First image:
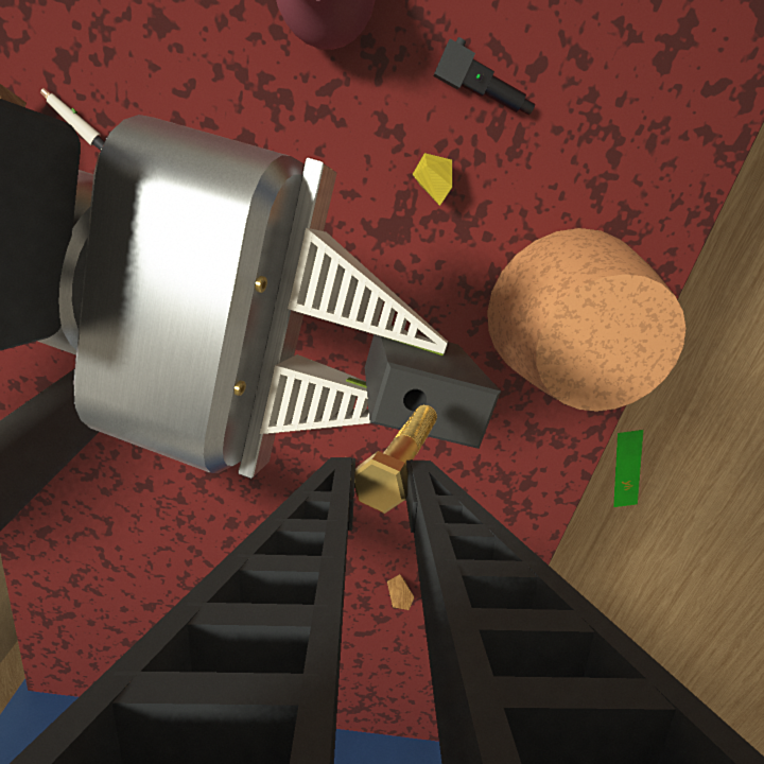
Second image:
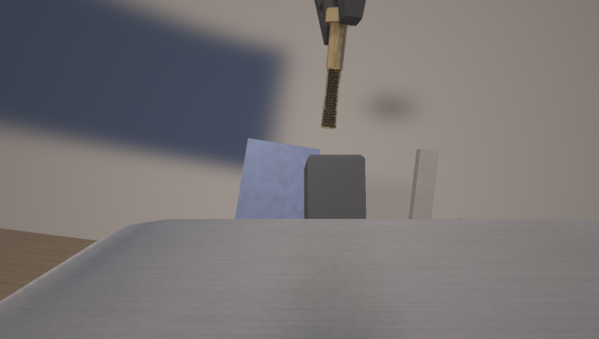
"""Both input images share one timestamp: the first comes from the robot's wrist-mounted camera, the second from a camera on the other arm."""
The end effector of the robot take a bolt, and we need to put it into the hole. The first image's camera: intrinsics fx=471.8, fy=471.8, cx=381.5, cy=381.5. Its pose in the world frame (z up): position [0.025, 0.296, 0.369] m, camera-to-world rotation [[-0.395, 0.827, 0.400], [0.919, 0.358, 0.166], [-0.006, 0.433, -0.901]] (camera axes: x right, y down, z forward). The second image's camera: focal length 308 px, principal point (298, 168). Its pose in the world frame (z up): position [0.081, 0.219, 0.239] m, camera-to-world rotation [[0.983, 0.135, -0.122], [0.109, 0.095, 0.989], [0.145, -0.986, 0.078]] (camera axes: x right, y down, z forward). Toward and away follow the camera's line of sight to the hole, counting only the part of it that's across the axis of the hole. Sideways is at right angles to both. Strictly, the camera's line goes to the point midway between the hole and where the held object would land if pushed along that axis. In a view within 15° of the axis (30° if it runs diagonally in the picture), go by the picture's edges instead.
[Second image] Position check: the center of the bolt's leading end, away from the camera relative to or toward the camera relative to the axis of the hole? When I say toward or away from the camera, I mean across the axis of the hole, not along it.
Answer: away
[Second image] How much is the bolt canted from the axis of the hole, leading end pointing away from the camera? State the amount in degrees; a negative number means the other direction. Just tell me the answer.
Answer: 21
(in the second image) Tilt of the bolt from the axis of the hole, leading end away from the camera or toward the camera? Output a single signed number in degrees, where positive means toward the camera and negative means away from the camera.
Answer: -21
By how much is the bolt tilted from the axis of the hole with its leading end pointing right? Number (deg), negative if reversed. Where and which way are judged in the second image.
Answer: -7
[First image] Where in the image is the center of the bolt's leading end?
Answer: (426, 415)
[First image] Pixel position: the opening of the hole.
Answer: (414, 400)
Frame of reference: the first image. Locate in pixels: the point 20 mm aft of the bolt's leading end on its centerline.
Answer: (405, 446)
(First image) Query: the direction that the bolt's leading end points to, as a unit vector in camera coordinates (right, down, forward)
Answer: [0.31, -0.27, 0.91]
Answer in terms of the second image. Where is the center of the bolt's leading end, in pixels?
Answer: (328, 127)
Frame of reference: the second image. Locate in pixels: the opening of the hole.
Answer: (329, 158)
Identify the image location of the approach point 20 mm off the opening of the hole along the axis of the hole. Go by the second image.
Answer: (329, 103)
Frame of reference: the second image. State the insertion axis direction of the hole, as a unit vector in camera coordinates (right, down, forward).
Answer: [0.00, 0.99, -0.10]
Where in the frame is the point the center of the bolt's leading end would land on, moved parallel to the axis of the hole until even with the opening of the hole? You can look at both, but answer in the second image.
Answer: (328, 159)
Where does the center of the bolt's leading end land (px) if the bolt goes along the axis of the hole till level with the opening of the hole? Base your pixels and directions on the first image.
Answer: (419, 400)
